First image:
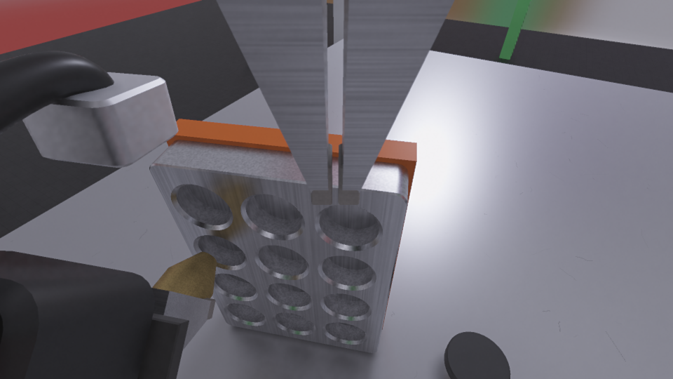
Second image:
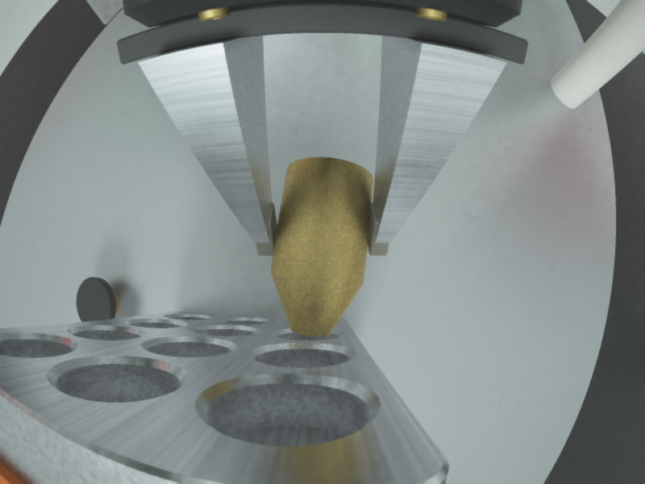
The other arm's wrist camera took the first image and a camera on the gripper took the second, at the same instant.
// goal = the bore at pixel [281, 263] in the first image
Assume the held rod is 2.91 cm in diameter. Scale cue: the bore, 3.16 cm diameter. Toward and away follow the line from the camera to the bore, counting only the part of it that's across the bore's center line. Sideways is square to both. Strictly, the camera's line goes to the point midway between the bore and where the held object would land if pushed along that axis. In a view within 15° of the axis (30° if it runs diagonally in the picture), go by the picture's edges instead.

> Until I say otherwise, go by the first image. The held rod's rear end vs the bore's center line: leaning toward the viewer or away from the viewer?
away

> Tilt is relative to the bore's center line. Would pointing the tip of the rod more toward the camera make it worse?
Yes

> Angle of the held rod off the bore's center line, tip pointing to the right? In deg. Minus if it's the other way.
6.1

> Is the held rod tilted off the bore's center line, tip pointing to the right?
yes
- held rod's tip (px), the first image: (208, 257)
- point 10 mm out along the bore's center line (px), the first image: (276, 277)
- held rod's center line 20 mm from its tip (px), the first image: (187, 286)
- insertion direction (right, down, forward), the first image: [0.19, -0.66, 0.73]
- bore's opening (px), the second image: (188, 345)
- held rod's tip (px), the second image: (310, 332)
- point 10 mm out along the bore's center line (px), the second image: (188, 317)
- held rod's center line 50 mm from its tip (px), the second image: (329, 179)
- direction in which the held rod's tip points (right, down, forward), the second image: [-0.12, 0.98, -0.17]
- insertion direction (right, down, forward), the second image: [0.00, 0.99, -0.15]
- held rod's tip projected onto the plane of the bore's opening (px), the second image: (310, 357)
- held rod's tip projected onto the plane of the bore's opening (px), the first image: (214, 247)

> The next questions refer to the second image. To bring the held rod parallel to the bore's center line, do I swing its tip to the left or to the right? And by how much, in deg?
right, 7.1 deg

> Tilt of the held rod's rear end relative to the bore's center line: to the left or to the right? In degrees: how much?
right, 7.1 deg

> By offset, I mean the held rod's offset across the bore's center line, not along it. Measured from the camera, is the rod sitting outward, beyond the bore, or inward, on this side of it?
Inward
